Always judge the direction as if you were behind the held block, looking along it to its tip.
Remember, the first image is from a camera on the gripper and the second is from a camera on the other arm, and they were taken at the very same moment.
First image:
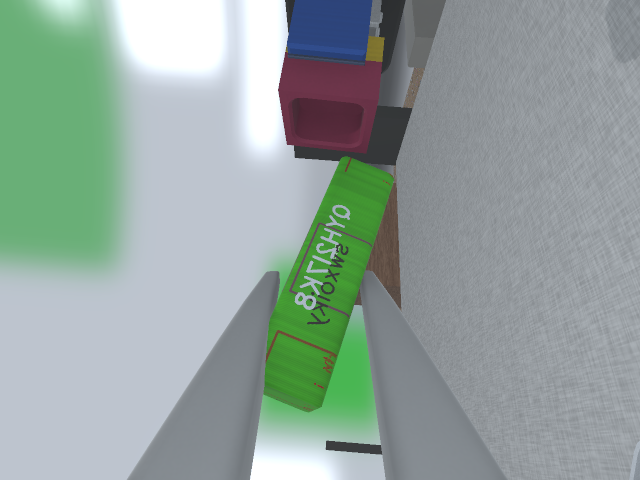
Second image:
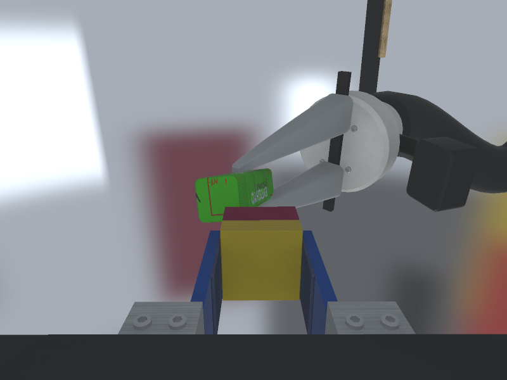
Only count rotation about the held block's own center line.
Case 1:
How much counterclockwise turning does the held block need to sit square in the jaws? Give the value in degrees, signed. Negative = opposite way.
11.8
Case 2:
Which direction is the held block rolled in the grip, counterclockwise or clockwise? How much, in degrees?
11.8° clockwise
